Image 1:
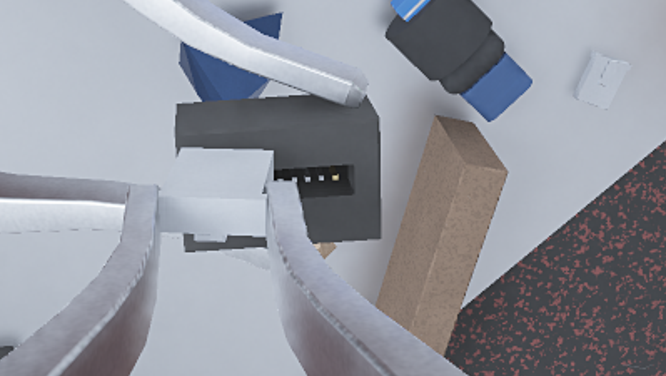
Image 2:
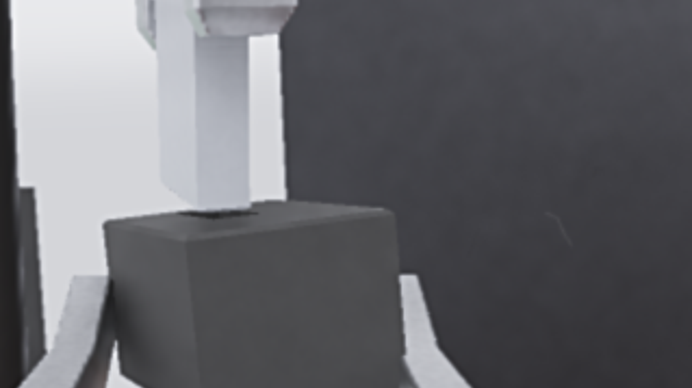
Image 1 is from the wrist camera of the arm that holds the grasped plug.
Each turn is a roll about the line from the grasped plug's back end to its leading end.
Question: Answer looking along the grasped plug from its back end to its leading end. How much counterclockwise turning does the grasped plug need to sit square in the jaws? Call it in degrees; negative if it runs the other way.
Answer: 0

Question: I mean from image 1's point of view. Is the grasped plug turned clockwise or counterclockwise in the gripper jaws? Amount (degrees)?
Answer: 0°

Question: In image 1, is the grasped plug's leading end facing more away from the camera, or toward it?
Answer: away
